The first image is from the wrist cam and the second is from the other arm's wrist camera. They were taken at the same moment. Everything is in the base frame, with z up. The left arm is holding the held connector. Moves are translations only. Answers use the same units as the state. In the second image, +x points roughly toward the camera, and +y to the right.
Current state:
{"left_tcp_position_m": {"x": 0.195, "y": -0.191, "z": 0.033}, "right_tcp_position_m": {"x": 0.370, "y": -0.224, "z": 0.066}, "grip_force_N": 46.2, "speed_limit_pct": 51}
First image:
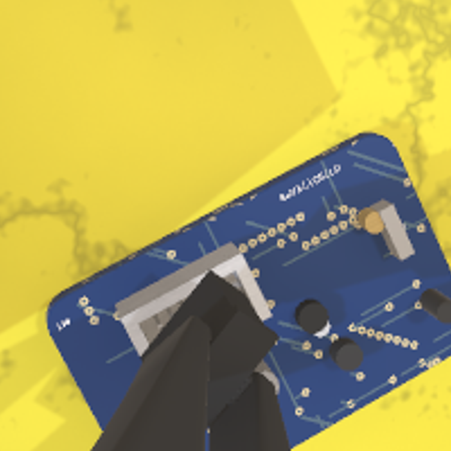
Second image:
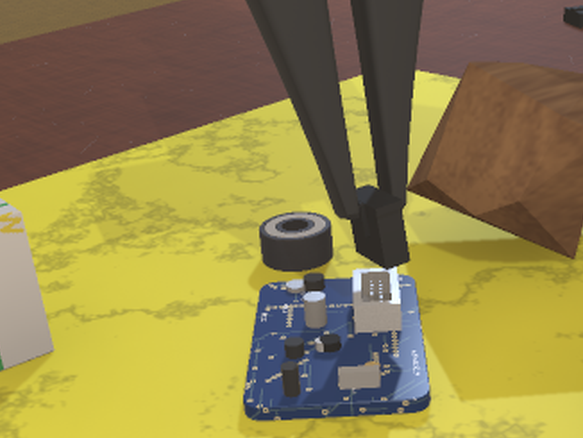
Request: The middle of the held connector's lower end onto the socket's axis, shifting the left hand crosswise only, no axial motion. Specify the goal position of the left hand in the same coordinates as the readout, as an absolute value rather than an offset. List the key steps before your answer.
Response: Now at {"x": 0.195, "y": -0.191, "z": 0.033}
Move by {"x": 0.001, "y": -0.002, "z": 0.000}
x: 0.195 + 0.001 = 0.196
y: -0.191 - 0.002 = -0.193
z: 0.033 + 0.000 = 0.033
Answer: {"x": 0.196, "y": -0.193, "z": 0.033}

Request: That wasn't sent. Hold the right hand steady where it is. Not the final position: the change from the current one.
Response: {"x": 0.000, "y": 0.000, "z": 0.000}
